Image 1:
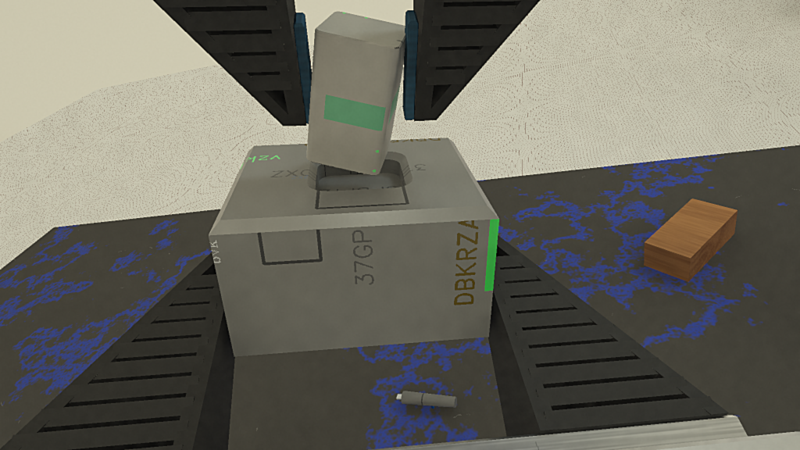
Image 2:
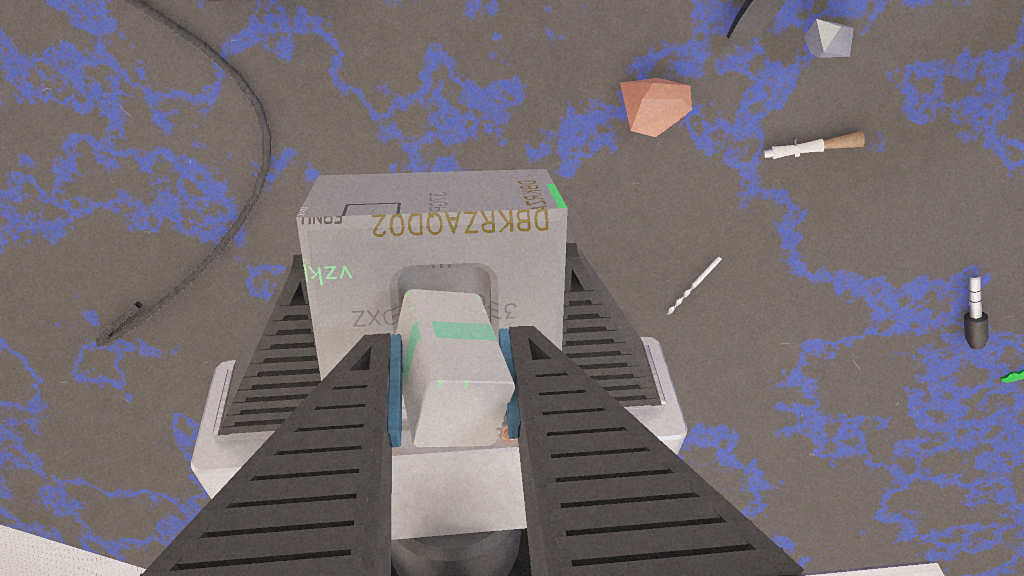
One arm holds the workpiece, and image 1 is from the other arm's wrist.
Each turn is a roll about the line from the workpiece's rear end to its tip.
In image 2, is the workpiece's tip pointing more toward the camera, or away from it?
Away
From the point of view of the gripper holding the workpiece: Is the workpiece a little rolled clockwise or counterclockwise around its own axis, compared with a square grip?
Clockwise
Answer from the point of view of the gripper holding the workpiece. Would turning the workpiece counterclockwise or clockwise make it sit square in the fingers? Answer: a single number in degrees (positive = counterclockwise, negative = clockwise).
15
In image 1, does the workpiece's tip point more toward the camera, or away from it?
Away
